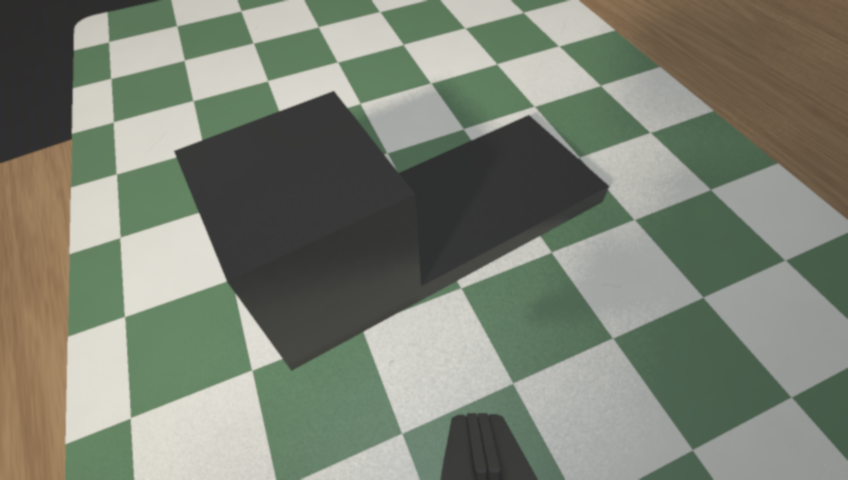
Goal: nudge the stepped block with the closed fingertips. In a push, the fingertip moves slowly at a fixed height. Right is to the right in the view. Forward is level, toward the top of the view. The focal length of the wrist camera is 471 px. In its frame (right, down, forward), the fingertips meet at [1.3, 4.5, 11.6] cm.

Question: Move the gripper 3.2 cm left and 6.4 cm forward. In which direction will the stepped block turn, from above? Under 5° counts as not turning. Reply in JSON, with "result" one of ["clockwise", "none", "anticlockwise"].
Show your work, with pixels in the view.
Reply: The push goes from [477, 423] to [365, 220].
In the view, it goes mostly up.
The center of mass is at [357, 224]. Projected to the push's height, it's at [348, 187].
The push's line passes through the center of mass.
Pushing up, through the center of mass, slides it with almost no turn.
Answer: {"result": "none"}

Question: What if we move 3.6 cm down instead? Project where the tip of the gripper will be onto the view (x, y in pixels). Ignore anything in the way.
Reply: [469, 454]

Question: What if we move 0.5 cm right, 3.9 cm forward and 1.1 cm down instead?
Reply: [482, 303]
